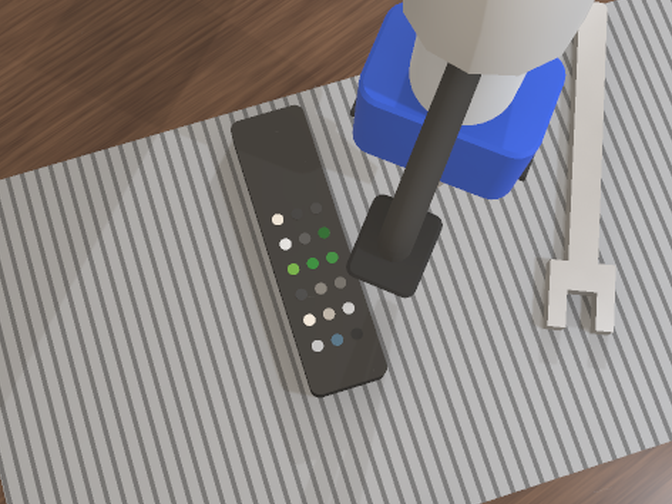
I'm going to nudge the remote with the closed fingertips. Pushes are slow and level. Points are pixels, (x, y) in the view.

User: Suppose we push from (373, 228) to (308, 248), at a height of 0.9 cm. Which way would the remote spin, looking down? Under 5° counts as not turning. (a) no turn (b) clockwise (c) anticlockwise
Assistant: a
